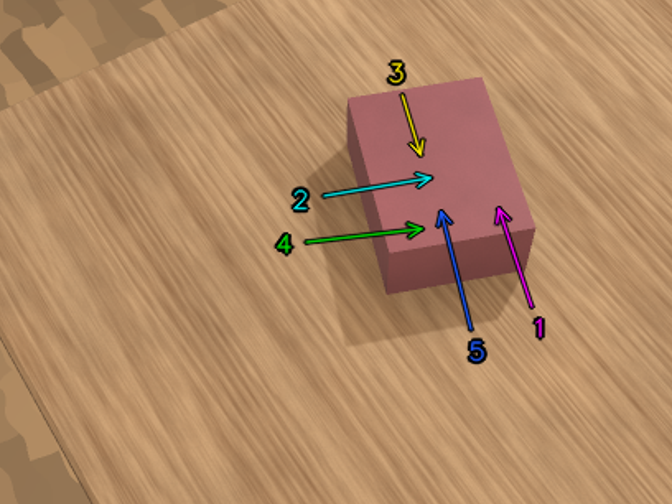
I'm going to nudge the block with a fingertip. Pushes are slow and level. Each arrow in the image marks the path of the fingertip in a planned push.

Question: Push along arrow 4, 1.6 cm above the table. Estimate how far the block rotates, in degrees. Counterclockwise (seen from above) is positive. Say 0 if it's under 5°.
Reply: 27
